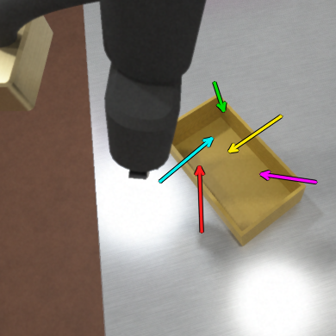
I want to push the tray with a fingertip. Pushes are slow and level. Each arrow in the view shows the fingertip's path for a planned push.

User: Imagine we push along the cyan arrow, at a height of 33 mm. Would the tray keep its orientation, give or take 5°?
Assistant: No.
